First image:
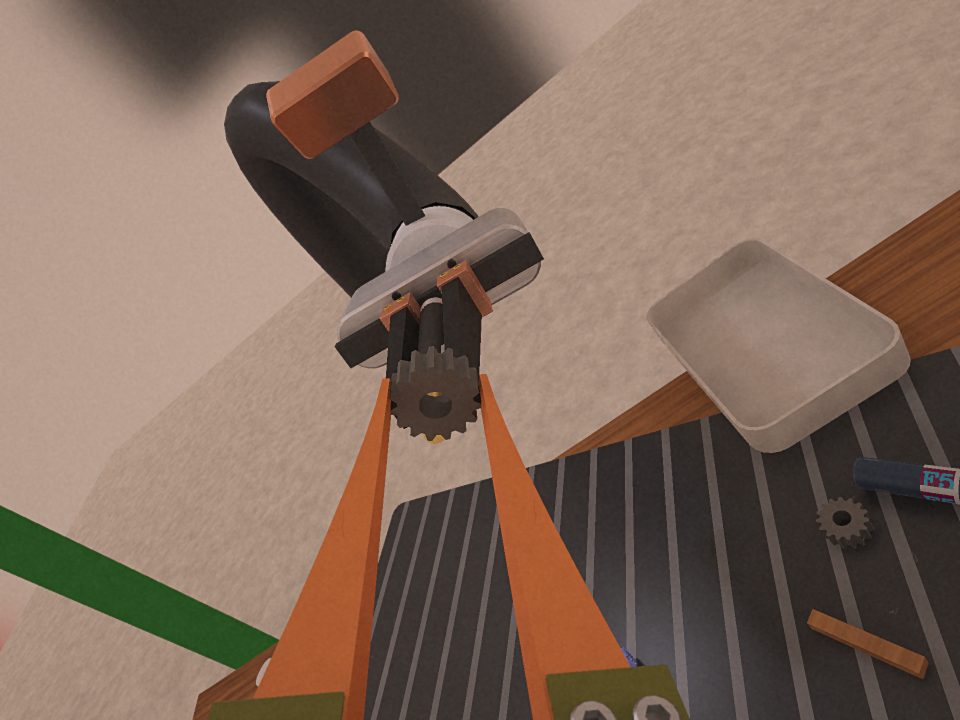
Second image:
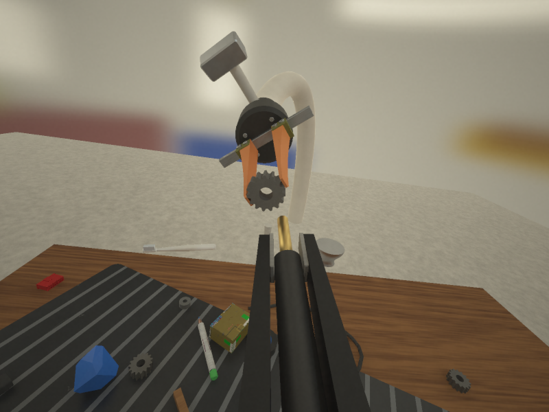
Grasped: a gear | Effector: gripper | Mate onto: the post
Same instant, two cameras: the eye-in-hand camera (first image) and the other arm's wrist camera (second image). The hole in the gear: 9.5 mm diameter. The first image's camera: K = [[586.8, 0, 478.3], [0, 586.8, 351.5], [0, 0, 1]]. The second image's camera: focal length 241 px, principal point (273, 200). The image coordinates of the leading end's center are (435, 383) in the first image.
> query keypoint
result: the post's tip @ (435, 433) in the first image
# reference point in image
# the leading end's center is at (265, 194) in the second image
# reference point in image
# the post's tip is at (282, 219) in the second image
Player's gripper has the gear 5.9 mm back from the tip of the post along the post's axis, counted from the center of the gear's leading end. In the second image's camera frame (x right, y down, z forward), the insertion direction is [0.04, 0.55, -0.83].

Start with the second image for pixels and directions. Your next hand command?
Tilt the gear's tail end 4° to the left and 8° nearer to the camera, pivoting on its leading end. Shift the gear 10 mm to the right and 18 mm further from the camera. Then push it straight on.
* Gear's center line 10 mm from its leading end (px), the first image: (435, 403)
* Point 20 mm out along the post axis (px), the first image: (434, 468)
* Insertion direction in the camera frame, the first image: [-0.07, -0.38, 0.92]
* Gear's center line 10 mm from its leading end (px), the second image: (266, 188)
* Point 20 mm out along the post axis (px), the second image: (280, 203)
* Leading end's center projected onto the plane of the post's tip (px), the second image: (265, 199)
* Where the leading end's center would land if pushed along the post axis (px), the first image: (435, 375)
